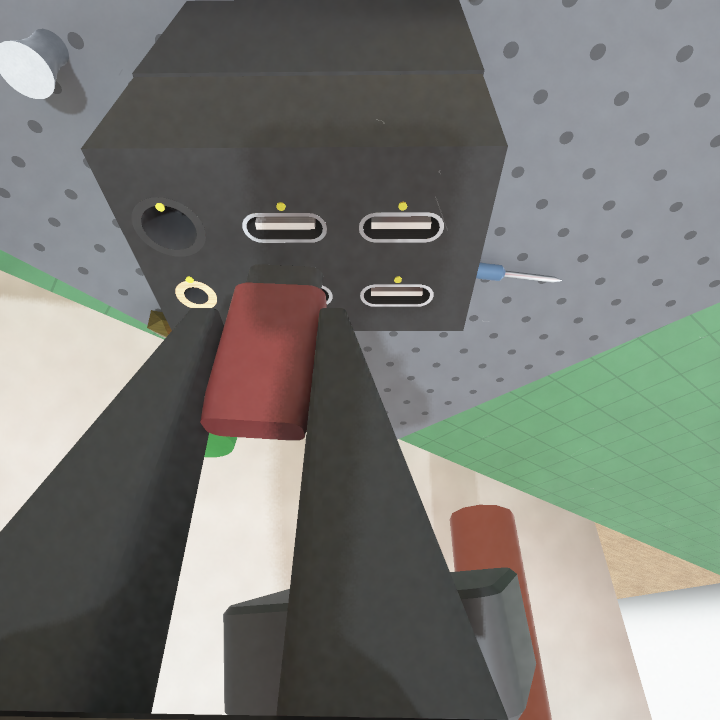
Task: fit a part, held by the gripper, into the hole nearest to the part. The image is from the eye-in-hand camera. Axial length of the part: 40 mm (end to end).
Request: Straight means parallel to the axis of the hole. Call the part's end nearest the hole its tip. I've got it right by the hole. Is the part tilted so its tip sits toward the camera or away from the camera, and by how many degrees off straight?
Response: Tip toward the camera, 6°
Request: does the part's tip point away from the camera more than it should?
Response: no
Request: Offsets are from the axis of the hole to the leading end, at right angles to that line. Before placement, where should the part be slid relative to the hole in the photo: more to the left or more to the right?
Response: It should be slid more to the left.
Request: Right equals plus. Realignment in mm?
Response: -2.2 mm
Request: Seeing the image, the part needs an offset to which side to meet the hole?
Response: The left
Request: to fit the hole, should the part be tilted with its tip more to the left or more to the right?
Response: left
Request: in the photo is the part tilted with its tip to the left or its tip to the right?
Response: right
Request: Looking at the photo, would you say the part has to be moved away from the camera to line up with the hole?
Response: No
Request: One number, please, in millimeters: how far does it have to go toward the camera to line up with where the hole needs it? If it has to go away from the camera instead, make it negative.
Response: +6.0 mm
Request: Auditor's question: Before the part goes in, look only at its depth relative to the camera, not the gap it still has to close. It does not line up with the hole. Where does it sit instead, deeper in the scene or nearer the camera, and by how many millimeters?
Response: Deeper in the scene, 6.0 mm
